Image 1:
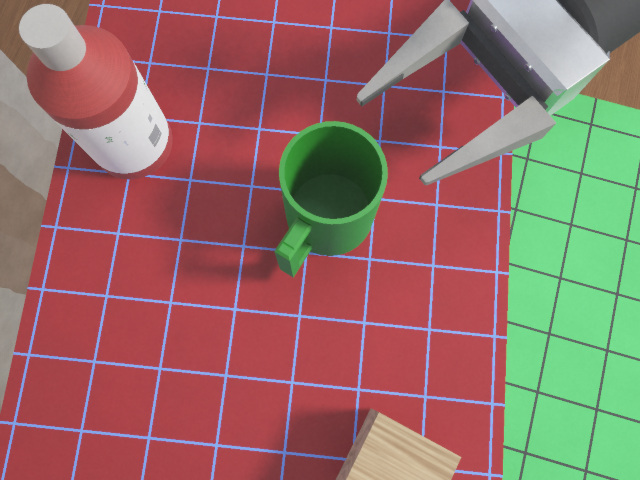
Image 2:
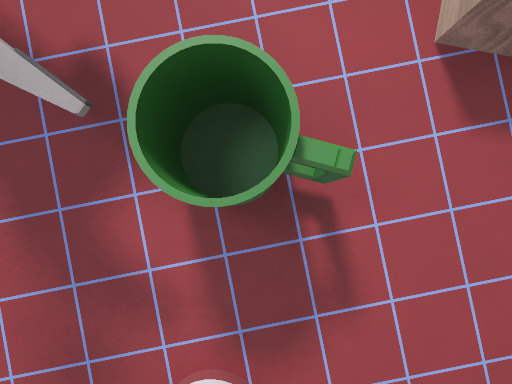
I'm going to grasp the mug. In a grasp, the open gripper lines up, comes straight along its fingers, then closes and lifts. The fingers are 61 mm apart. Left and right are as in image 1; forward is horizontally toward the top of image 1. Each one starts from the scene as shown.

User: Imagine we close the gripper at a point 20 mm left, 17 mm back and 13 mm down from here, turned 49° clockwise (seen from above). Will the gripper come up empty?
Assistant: Yes.

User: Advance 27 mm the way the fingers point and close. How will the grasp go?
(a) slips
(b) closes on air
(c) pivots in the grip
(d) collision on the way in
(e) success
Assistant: b
